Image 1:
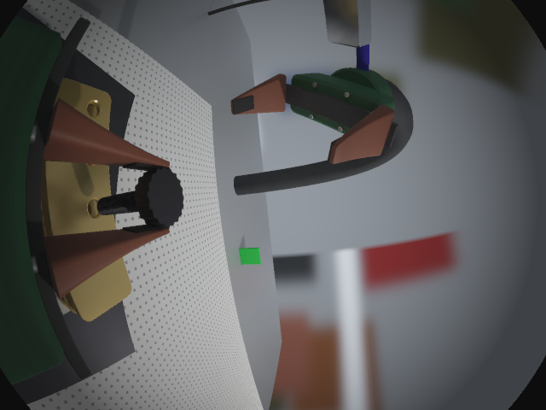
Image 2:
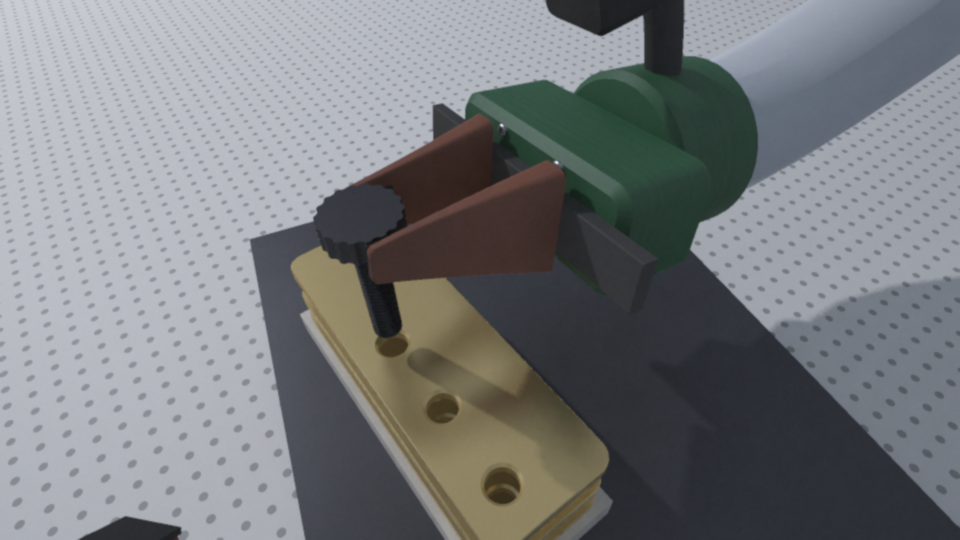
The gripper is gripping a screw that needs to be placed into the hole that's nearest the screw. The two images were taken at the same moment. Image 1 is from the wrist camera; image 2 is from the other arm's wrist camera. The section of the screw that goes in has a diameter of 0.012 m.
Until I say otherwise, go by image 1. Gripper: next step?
It's lined up and straight, so slide it straight in.
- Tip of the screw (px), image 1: (103, 206)
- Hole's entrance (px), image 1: (95, 208)
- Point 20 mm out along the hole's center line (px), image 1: (109, 205)
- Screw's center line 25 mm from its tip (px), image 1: (123, 203)
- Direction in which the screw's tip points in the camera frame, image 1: [-0.98, 0.09, 0.17]
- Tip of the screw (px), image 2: (388, 327)
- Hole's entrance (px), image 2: (392, 343)
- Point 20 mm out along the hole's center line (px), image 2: (385, 313)
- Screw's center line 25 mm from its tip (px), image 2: (377, 286)
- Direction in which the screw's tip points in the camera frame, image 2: [0.02, 0.67, 0.74]
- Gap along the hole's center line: 11.5 mm
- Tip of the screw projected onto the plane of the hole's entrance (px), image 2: (392, 343)
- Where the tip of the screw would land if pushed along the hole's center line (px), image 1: (95, 207)
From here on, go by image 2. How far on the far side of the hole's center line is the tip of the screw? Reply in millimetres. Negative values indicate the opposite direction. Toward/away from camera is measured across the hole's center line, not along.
-0.1
